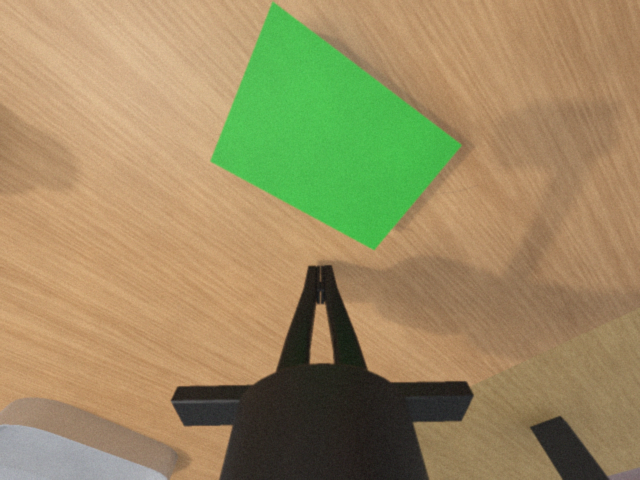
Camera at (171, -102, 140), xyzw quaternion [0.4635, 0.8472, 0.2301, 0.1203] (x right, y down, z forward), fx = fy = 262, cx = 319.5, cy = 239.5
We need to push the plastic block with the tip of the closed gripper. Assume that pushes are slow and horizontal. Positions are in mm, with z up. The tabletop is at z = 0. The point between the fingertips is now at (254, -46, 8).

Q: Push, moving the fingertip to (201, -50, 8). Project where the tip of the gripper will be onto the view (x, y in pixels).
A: (368, 202)

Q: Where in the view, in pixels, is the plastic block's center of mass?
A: (332, 145)

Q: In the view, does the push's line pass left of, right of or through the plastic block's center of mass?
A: Right of it

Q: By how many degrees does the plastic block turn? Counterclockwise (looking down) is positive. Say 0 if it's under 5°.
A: 19

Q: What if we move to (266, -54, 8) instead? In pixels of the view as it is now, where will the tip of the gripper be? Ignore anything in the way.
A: (299, 280)
